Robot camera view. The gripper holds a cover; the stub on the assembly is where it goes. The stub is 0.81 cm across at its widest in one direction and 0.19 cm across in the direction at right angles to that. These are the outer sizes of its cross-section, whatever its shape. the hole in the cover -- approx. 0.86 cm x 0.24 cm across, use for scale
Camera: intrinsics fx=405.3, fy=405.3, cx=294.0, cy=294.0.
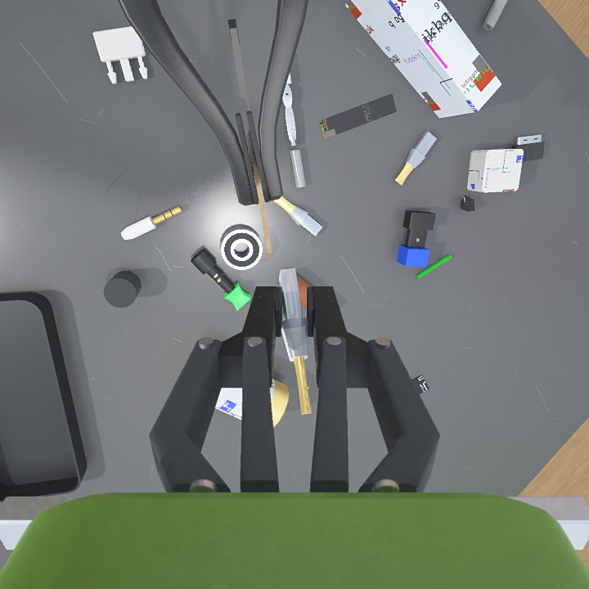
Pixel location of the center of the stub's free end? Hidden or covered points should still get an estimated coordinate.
(270, 256)
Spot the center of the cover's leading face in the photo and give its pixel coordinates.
(286, 273)
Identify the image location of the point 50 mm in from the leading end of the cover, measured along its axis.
(304, 396)
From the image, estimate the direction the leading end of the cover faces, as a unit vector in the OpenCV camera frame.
[-0.14, -0.95, 0.30]
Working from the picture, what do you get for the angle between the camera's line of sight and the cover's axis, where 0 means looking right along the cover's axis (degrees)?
70°
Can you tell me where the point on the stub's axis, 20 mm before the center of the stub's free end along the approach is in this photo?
(277, 304)
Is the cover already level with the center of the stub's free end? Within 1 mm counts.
no
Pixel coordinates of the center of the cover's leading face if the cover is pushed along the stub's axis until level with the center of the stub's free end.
(284, 258)
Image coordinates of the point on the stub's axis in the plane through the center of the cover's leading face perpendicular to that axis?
(272, 271)
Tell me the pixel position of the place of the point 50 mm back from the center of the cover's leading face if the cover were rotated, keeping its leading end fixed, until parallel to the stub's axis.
(307, 396)
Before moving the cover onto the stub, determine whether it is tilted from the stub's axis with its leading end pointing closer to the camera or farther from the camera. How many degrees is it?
farther, 4°
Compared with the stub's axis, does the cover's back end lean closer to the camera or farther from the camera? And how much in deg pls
closer, 4°
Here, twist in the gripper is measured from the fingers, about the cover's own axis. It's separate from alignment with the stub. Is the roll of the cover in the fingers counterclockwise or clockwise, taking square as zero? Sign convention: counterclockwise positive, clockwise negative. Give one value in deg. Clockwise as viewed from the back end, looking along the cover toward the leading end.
-5
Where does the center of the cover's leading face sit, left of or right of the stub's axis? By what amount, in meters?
right, 0.0056 m
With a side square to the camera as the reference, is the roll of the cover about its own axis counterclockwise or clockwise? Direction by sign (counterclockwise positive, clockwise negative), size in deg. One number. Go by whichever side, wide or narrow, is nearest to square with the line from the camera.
-7
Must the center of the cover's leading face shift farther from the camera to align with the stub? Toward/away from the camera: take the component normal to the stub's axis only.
no
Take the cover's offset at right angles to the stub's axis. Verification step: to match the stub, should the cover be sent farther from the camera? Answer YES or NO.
NO
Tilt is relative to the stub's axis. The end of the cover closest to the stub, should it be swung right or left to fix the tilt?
It should be swung left.
